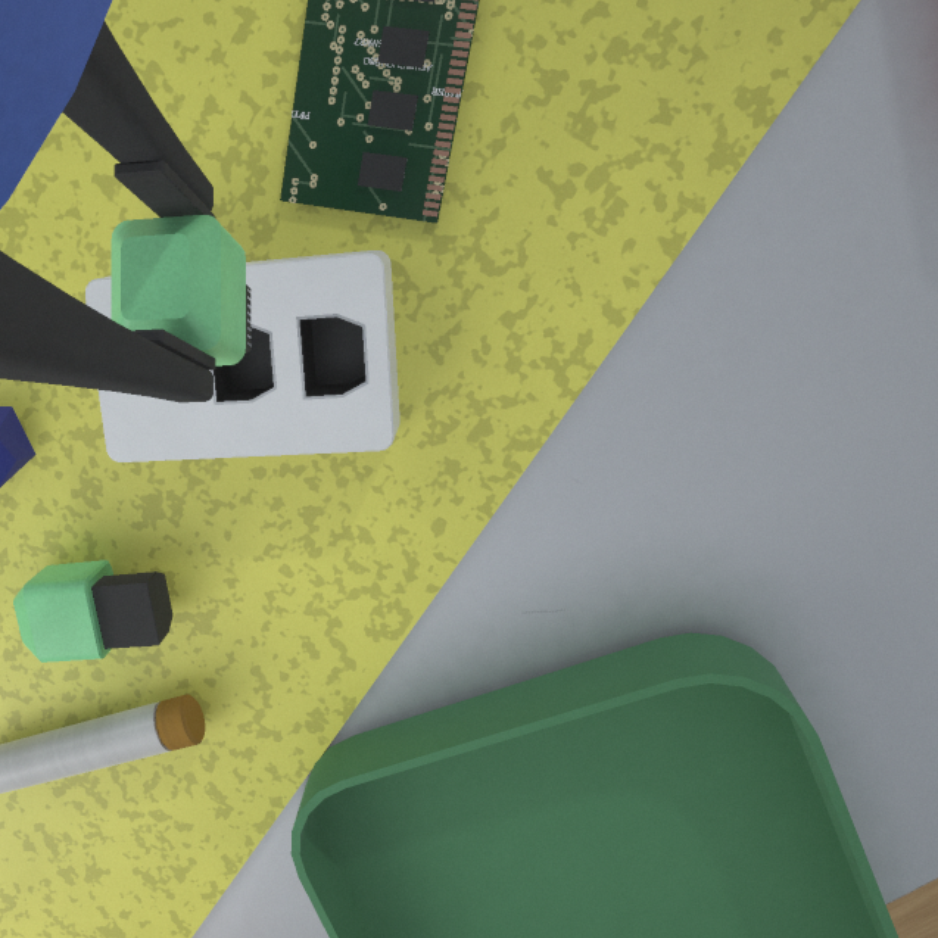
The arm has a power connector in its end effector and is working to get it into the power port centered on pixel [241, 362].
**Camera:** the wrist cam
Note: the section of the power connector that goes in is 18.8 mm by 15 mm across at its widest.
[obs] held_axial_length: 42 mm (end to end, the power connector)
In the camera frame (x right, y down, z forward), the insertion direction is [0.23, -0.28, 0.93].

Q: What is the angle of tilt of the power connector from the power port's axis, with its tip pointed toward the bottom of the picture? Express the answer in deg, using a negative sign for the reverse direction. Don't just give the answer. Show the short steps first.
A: Tip at (217, 321)
30 mm back along its center line: (175, 292)
If it were straight, that would be at (178, 338)
The difference has a component of 46.0 px toward the top of the picture
At about 5.41 px/mm, that's 46.0 / 5.41 = 8.5 mm
Its tail end leans asin(8.5 / 30) = 16° that way, so its tip points toward the bottom of the picture
So: 16
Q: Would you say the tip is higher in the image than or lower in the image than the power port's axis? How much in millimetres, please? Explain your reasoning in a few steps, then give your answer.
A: Tip at (217, 321), power port at (241, 362)
Gap along the axis ≈ 31.5 mm
Pushed straight in, it lands at (249, 307)
Its miss has a component of 55.9 px toward the top of the picture
Scale that way ≈ 4.07 px/mm
Offset = 55.9 / 4.07 = 13.7 mm
So: higher, 13.7 mm
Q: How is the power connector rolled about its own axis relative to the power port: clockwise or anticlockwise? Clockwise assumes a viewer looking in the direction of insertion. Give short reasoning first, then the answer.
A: Across its tip, its midline runs from (217, 364) to (217, 277)
Matched to the power port, that would run from (219, 364) to (216, 277)
So it's rolled about 2° clockwise
So: clockwise
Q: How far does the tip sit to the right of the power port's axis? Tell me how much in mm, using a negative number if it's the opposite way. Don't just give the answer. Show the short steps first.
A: Tip at (217, 321), power port at (241, 362)
Gap along the axis ≈ 31.5 mm
Pushed straight in, it lands at (249, 307)
Its miss has a component of 7.6 px to the right
Scale that way ≈ 3.94 px/mm
Offset = 7.6 / 3.94 = 1.9 mm
So: 1.9
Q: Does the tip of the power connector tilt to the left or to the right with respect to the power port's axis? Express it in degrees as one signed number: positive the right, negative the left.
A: 1
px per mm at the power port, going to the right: 3.9
